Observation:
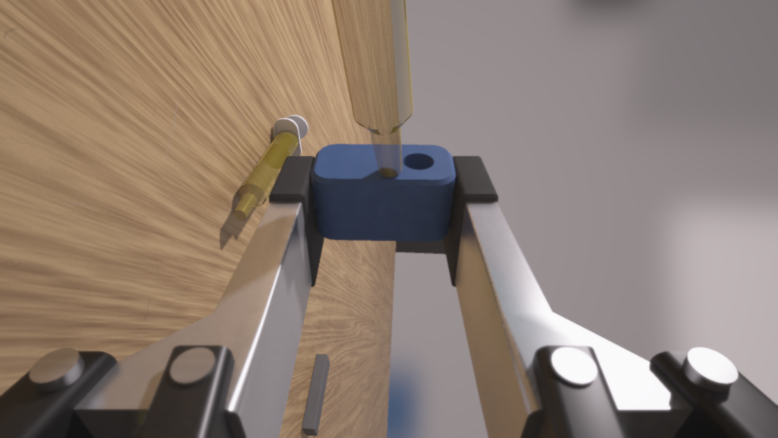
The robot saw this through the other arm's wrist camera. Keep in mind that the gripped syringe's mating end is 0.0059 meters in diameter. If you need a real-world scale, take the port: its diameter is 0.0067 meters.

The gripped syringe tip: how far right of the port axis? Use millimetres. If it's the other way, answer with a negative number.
-6

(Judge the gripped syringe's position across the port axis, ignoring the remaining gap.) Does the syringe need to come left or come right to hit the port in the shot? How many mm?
Right, 6 mm

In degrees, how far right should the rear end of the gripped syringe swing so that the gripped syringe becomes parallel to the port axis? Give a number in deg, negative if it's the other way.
+6

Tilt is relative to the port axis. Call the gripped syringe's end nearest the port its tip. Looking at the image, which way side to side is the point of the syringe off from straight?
Right

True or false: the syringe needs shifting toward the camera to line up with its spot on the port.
False

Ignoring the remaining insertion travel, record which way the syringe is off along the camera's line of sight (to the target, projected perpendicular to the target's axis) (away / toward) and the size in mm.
Toward, 4 mm

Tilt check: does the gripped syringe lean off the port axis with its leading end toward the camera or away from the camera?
Away

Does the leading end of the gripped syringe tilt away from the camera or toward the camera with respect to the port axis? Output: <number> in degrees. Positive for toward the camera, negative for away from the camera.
-8
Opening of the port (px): (418, 161)
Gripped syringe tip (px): (390, 169)
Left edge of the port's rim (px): (402, 160)
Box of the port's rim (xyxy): [402, 153, 434, 169]
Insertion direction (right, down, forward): [0.00, 0.77, 0.64]
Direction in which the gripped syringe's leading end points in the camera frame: [0.11, 0.68, 0.73]
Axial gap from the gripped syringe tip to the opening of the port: 1 mm
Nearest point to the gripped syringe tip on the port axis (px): (418, 159)
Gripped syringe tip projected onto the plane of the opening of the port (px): (390, 171)
